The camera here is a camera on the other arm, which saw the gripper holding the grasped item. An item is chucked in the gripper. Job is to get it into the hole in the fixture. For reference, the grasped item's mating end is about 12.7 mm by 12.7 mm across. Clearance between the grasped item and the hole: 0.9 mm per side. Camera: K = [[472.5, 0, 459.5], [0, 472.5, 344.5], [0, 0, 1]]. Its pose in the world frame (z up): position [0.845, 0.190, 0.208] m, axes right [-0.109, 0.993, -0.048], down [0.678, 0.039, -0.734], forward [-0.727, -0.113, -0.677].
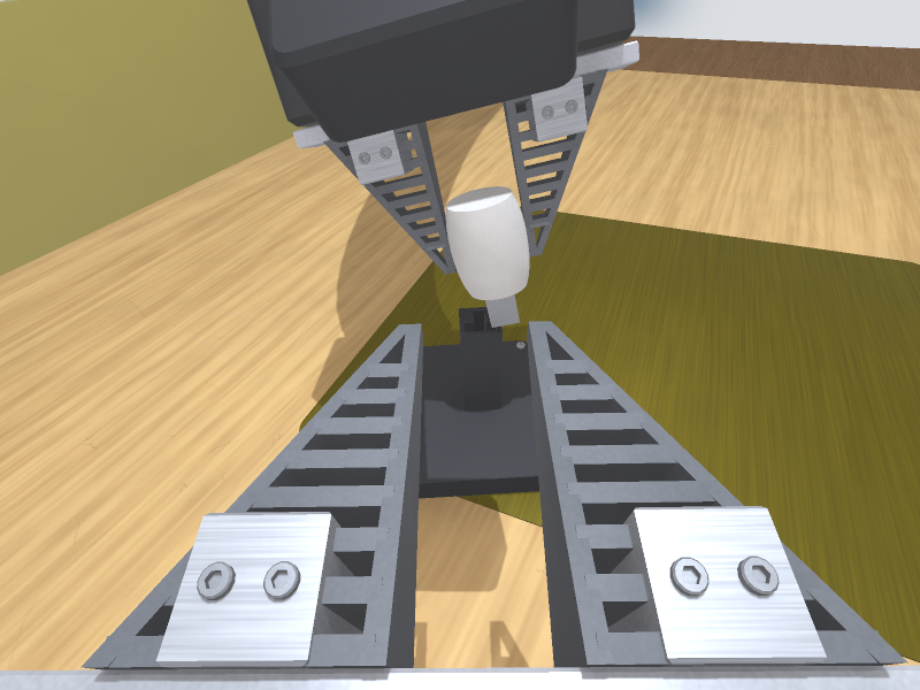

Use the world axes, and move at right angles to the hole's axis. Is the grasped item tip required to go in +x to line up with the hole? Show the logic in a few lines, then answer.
Move right ≈ -11.4 mm, along [-0.06, 1.00, 0.00]
Move away from the camera ≈ -0.7 mm, along [-1.00, -0.06, 0.00]
x: -11.4 × -0.06 + -0.7 × -1.0 = 1.4 mm
Answer: yes
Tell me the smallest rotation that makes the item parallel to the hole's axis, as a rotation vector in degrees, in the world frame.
[-10, -2, 0]
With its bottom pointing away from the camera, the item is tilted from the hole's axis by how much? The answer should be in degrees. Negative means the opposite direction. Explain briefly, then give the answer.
Bottom at (504, 316)
50 mm back along its center line: (483, 220)
If it were straight, that would be at (506, 216)
The difference has a component of 1.4 px towards the camera
At about 1.24 px/mm, that's 1.4 / 1.24 = 1.1 mm
Its back end leans asin(1.1 / 50) = 1° that way, so its bottom points away from the camera
Answer: 1
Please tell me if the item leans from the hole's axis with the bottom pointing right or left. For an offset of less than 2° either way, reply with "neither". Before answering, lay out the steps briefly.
Bottom at (504, 316)
50 mm back along its center line: (483, 220)
If it were straight, that would be at (506, 216)
The difference has a component of 23.1 px left
At about 2.58 px/mm, that's 23.1 / 2.58 = 9.0 mm
Its back end leans asin(9.0 / 50) = 10° that way, so its bottom points right
Answer: right
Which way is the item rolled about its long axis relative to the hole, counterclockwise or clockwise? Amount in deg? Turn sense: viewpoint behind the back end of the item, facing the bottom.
clockwise, 1°
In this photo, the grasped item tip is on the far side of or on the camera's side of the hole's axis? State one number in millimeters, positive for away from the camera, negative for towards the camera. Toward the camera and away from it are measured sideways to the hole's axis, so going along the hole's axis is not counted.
0.7
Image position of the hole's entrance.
(479, 319)
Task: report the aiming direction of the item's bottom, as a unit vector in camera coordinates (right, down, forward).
[0.23, 0.71, 0.67]
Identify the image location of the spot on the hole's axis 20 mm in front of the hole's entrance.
(478, 284)
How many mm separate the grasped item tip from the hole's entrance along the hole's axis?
1.3 mm
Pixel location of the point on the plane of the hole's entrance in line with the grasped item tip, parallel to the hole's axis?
(504, 318)
